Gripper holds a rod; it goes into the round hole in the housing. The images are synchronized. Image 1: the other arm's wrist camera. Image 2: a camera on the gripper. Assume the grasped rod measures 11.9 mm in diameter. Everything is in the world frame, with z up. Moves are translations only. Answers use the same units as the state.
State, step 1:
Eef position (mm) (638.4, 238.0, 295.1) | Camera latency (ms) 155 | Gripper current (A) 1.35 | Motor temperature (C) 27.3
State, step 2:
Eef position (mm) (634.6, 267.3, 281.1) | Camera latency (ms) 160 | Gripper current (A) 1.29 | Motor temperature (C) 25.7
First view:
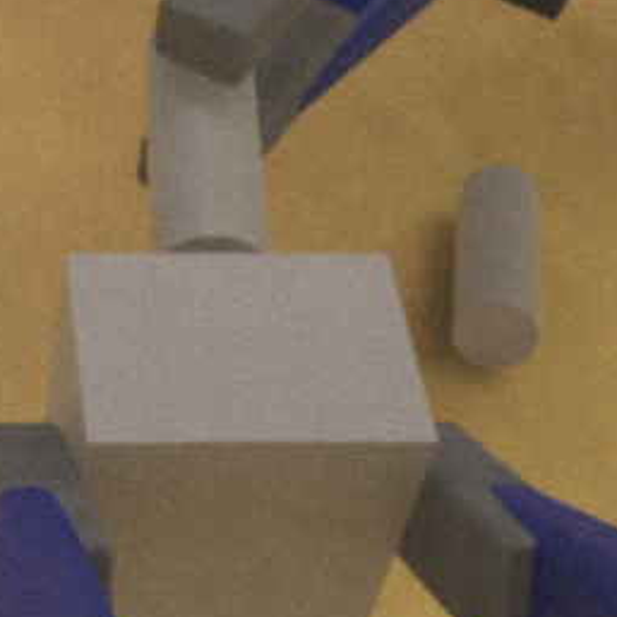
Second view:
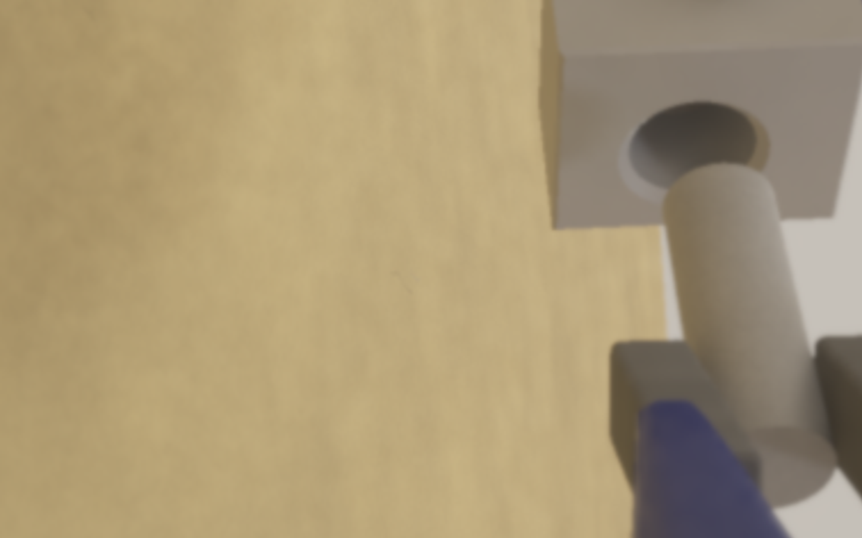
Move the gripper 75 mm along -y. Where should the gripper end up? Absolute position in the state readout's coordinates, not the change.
(634.6, 192.3, 281.1)

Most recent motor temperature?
25.7 C
